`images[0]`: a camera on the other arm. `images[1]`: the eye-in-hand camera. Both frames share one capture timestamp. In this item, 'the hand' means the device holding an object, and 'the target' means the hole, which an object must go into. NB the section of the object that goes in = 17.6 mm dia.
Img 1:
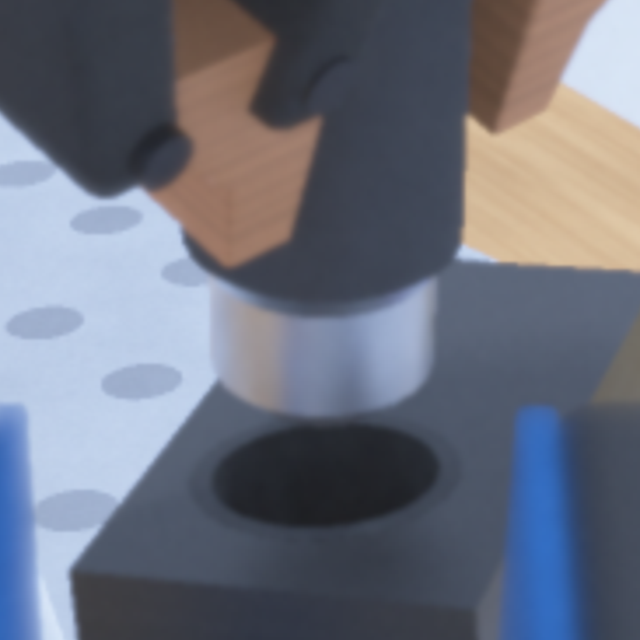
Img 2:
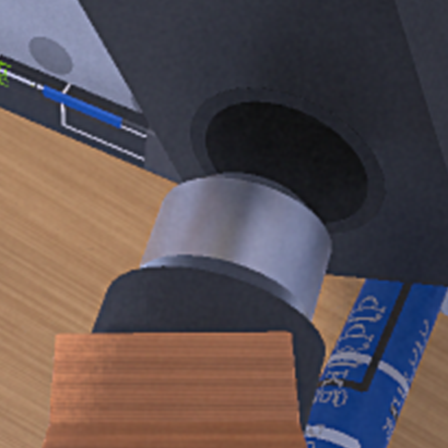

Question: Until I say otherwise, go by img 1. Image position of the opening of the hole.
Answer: (325, 474)
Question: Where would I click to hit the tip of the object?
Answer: (321, 383)
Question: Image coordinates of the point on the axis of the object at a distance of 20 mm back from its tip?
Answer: (322, 161)
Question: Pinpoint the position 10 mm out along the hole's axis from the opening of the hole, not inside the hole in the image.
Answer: (316, 360)
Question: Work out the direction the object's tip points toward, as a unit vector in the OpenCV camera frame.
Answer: [0.00, 0.86, 0.51]
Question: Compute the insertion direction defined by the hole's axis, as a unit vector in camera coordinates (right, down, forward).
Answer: [0.08, 0.91, 0.40]
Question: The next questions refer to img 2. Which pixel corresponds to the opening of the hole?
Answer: (284, 165)
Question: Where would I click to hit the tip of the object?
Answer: (251, 210)
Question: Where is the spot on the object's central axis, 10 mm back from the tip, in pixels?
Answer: (225, 293)
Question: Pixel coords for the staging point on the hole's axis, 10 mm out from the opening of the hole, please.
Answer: (247, 238)
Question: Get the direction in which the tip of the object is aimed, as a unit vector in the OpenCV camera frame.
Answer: [0.29, -0.87, 0.39]
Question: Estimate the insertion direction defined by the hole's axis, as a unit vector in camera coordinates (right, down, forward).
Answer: [0.43, -0.81, 0.39]
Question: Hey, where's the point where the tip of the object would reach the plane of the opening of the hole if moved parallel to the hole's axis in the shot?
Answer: (279, 157)
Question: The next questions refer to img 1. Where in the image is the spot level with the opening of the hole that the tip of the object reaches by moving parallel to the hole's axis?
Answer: (328, 466)
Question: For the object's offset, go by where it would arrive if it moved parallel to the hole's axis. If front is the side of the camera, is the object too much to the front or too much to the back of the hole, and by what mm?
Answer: Too much to the back, 1 mm.
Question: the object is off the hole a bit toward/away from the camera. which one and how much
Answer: away, 1 mm
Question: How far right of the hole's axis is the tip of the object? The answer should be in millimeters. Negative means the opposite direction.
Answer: 0
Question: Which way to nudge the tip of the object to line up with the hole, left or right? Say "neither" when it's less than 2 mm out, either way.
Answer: neither
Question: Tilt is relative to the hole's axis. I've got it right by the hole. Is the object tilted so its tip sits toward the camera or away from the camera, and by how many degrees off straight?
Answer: Tip away from the camera, 7°
